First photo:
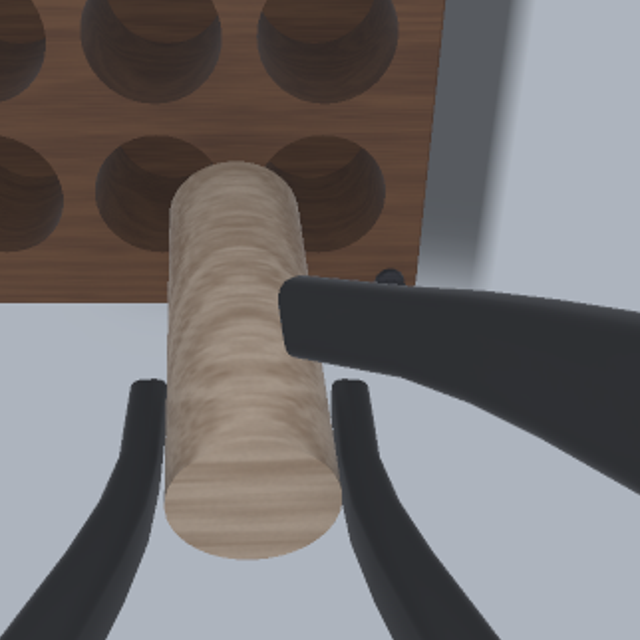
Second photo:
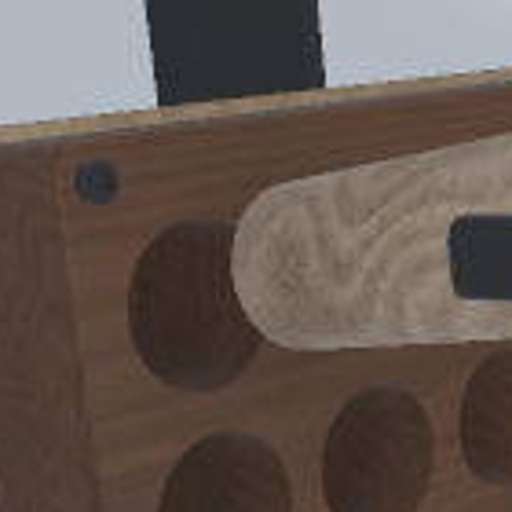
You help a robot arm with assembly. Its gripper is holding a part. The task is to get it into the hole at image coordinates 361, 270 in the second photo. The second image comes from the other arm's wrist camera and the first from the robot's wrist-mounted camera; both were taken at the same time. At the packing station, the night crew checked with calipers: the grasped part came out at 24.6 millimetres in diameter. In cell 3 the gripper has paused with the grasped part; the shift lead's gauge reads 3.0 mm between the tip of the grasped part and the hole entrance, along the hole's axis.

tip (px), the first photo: x=234, y=217
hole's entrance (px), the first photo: x=159, y=195
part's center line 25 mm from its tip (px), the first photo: x=239, y=298
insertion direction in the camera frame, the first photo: [0.00, -0.55, 0.84]
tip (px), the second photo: x=301, y=266
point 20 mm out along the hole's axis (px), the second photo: x=454, y=274
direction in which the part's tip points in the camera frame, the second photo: [-0.60, -0.02, 0.80]
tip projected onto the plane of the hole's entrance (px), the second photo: x=288, y=265
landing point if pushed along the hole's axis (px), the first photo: x=234, y=209
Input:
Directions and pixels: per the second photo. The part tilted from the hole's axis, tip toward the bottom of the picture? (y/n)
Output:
yes
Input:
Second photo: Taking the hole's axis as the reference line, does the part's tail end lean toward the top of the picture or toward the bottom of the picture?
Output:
up
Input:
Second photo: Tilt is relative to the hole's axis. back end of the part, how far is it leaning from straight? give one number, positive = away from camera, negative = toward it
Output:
-4°
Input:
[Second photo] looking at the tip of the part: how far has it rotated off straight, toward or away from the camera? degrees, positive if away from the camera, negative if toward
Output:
+4°
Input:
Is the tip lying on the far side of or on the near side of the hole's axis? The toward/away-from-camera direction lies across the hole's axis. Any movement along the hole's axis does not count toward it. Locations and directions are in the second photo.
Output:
near side
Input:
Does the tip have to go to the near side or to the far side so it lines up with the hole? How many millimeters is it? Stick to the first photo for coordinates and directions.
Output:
near side, 1.4 mm
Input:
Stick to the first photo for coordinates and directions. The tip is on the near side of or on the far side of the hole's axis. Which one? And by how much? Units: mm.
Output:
far side, 1.4 mm
